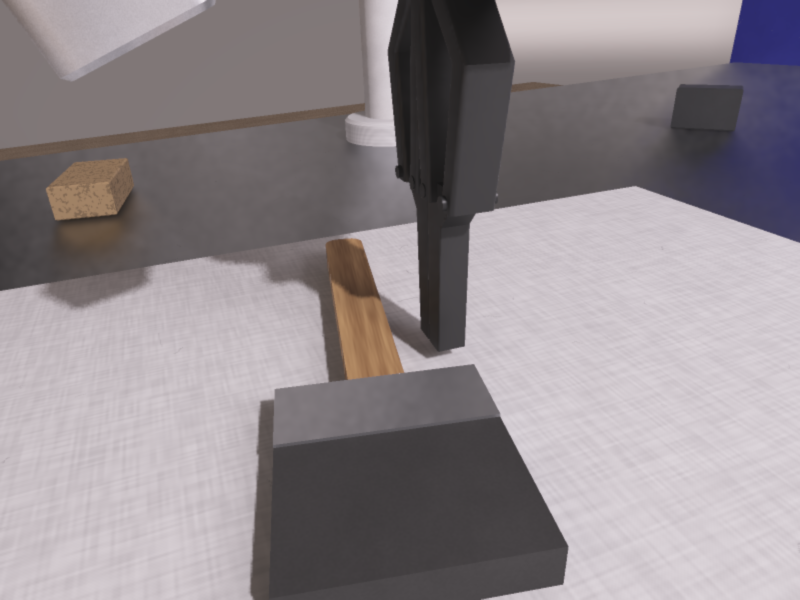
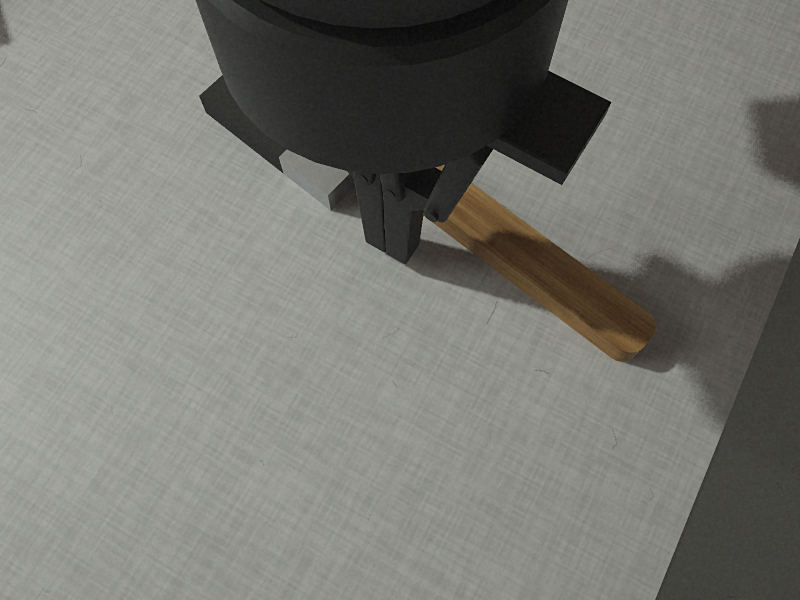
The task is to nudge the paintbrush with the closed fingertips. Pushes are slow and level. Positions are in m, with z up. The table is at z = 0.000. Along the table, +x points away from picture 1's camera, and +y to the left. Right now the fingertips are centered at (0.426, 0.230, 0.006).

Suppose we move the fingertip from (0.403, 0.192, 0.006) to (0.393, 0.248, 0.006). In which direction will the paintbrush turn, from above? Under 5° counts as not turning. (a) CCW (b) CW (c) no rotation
c
